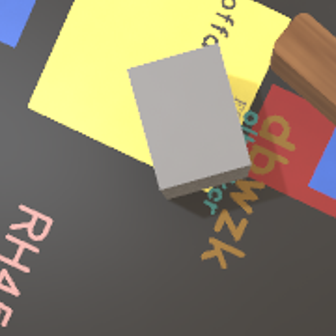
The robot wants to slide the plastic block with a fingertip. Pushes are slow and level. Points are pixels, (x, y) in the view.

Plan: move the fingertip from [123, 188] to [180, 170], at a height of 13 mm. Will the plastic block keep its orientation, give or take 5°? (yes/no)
no
